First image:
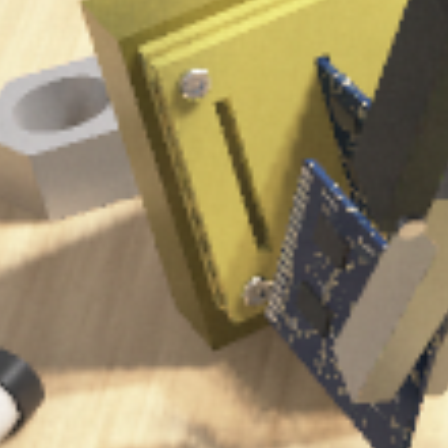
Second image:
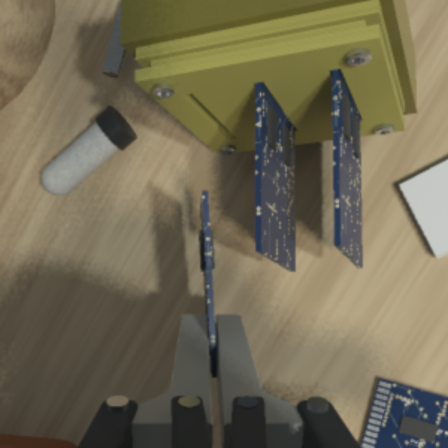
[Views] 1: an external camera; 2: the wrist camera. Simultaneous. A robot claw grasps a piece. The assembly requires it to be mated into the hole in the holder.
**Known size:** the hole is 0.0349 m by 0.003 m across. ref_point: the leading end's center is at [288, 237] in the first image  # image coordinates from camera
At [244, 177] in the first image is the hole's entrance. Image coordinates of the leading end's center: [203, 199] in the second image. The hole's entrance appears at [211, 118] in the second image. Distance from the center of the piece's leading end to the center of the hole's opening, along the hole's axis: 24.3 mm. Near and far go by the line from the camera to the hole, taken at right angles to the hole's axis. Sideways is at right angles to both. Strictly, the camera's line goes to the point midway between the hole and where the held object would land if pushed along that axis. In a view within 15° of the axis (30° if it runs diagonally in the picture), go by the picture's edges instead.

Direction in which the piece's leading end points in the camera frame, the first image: [-0.60, -0.50, 0.62]
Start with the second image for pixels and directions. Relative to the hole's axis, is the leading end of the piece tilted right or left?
Left
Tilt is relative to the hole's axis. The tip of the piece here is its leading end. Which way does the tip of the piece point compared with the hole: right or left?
Left
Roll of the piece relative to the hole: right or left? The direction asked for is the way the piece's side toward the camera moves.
Right
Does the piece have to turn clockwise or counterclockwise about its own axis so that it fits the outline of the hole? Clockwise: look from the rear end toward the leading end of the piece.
Counterclockwise
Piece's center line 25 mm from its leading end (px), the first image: [352, 314]
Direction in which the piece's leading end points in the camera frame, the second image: [-0.05, -1.00, -0.02]
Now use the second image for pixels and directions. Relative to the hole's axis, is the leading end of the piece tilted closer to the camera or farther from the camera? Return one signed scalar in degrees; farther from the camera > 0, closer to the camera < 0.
-7
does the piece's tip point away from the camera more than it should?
no
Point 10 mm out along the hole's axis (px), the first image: [266, 200]
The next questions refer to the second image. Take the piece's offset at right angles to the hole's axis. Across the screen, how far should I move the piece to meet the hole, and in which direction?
2.1 mm to the right
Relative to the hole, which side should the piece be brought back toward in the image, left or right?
Right
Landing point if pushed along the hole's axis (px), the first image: [233, 180]
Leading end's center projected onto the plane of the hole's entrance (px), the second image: [204, 119]
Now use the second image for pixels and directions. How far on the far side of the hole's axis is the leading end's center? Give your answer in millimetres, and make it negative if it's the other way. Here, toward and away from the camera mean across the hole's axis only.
+0.5
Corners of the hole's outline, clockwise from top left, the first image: [213, 102], [228, 96], [273, 249], [259, 256]
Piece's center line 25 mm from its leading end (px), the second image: [208, 285]
